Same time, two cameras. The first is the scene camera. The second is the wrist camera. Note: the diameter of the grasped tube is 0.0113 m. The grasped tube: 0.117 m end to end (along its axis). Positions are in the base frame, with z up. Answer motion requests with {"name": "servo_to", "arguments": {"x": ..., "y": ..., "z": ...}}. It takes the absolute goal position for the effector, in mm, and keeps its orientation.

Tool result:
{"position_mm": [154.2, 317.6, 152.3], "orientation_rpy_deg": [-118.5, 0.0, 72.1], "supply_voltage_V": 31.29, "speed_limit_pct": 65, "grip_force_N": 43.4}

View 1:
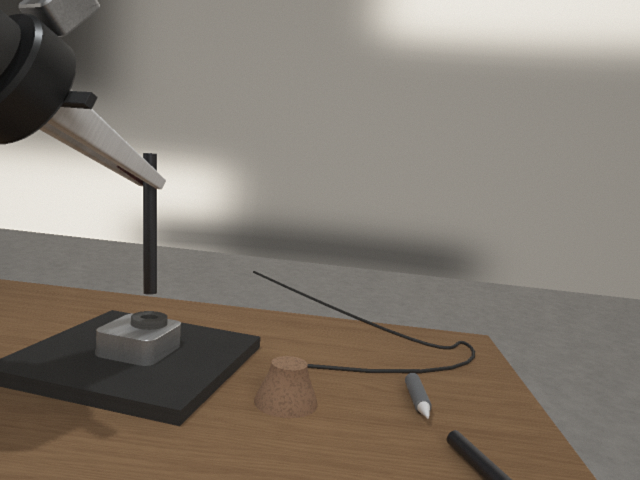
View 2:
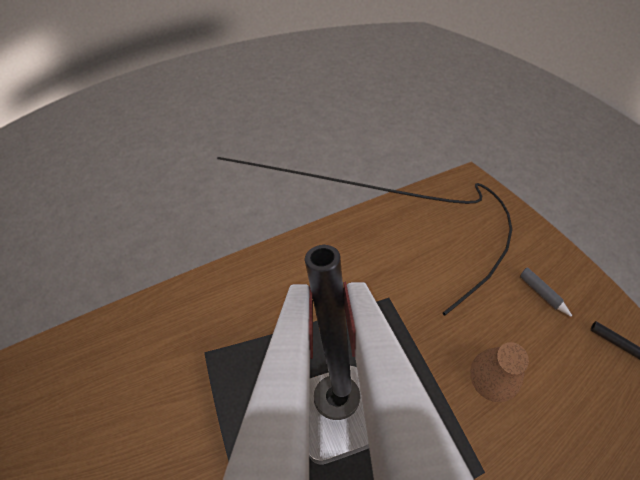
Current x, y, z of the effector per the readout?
[154.2, 317.6, 152.3]

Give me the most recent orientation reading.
[-118.5, 0.0, 72.1]

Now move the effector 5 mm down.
{"name": "servo_to", "arguments": {"x": 154.2, "y": 317.6, "z": 147.3}}
